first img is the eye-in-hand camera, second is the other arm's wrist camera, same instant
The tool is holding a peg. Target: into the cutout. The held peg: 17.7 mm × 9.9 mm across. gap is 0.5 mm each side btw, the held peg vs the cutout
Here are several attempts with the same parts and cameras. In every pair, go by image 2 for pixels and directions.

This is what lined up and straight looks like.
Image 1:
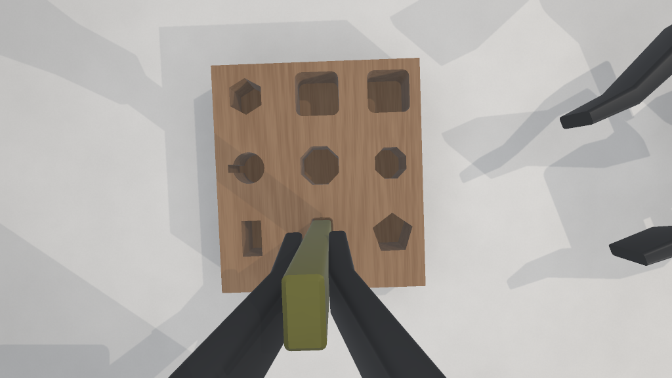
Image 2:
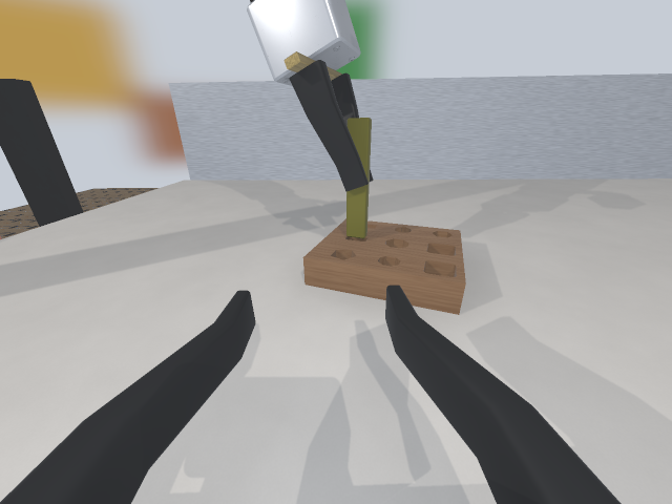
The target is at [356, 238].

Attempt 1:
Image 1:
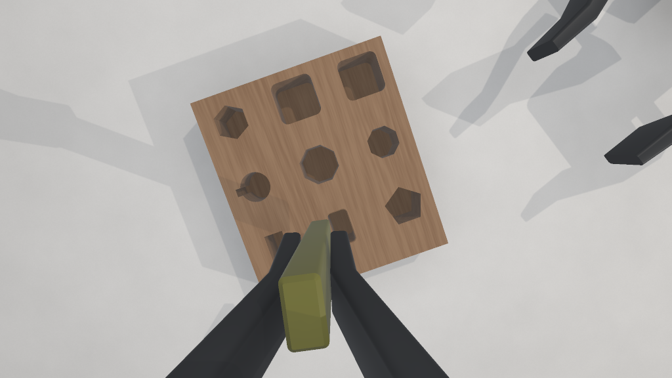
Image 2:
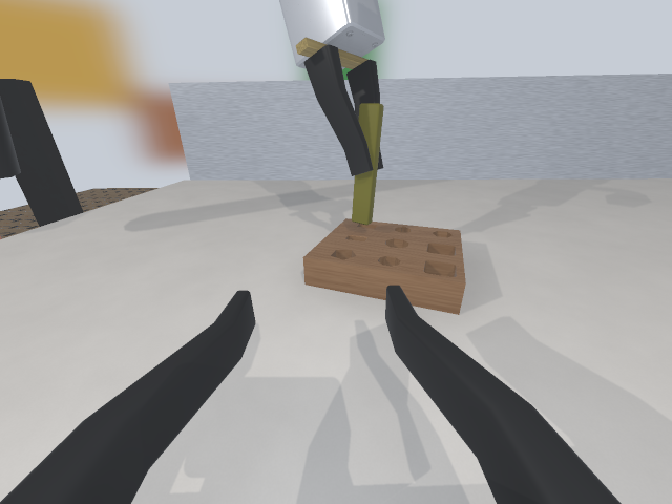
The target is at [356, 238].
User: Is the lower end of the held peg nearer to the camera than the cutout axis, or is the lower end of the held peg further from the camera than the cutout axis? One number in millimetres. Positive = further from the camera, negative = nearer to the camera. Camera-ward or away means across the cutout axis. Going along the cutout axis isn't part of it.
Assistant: +9.9
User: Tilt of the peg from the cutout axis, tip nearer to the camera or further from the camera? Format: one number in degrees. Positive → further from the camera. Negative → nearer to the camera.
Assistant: +1
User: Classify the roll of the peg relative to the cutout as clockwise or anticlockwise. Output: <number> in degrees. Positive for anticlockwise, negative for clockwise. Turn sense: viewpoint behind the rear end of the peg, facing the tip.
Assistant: -12
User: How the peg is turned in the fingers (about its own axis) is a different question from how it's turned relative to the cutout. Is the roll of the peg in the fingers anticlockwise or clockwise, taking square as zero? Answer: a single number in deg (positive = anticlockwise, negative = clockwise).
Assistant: +6
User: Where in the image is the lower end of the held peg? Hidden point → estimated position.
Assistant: [361, 222]

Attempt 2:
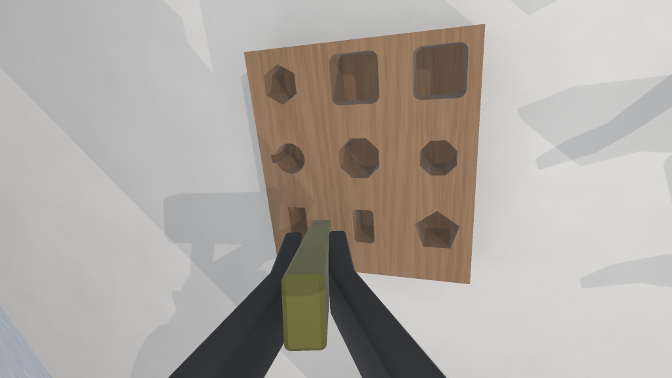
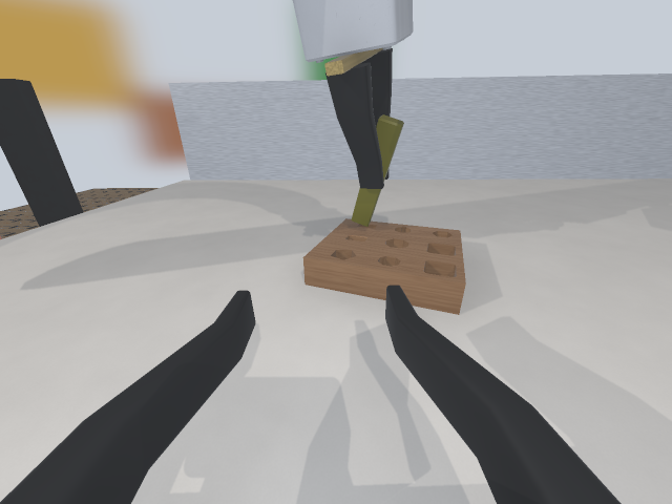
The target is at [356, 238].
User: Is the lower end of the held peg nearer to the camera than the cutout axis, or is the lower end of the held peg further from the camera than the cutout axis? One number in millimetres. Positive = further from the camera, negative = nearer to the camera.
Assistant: +19.4
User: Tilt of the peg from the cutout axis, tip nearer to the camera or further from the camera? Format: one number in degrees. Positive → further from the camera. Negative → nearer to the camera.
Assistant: +23
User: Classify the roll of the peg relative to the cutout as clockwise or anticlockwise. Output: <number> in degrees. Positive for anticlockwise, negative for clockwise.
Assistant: 0
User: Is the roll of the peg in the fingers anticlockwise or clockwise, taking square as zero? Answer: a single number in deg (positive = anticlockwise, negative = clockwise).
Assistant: 0
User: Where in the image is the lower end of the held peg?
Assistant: [360, 221]

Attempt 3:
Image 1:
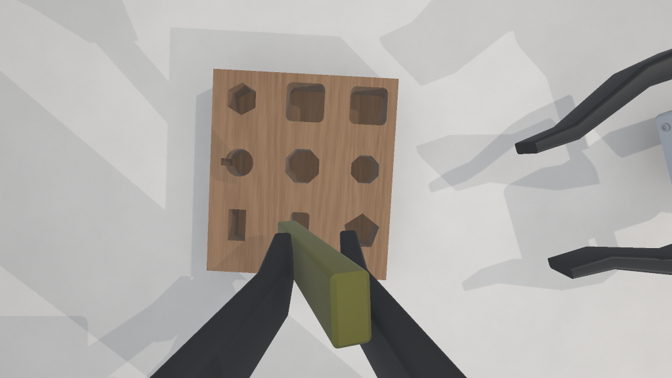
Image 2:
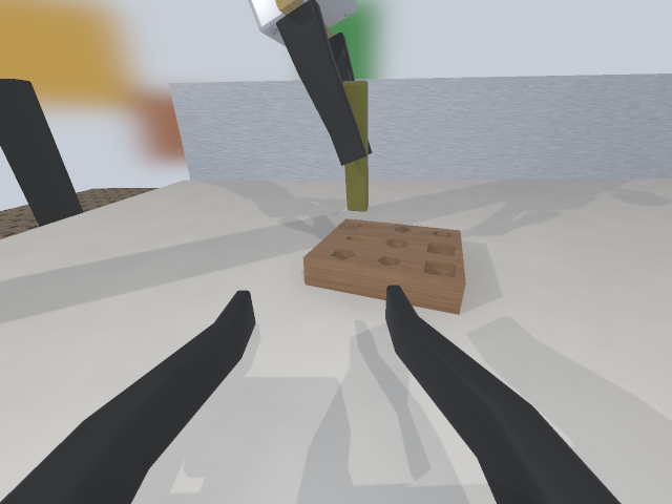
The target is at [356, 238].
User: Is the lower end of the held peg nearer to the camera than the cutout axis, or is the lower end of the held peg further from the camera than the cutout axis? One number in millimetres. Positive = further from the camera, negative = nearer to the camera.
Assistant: +2.9
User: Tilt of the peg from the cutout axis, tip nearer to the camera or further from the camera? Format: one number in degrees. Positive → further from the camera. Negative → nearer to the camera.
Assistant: +17
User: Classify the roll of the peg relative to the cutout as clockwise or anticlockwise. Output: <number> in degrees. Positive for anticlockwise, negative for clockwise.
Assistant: +5
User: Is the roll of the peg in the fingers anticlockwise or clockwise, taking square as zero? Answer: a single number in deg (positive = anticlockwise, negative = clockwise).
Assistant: 0
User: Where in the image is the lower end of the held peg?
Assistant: [357, 208]
